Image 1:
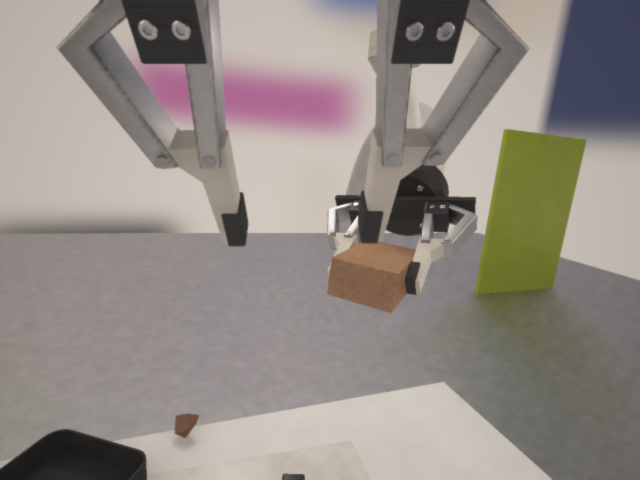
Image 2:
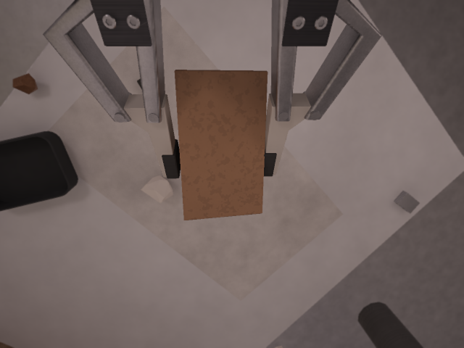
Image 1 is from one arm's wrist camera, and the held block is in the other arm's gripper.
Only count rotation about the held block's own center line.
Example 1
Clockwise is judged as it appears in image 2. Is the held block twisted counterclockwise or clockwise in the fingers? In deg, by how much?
8 degrees counterclockwise
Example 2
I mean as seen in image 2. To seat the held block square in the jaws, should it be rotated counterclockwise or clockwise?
Clockwise
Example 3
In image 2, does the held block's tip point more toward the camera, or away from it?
Away
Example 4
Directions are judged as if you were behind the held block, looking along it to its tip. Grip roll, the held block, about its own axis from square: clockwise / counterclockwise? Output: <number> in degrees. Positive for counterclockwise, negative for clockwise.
8
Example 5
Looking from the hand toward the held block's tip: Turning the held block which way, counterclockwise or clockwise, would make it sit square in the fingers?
Clockwise
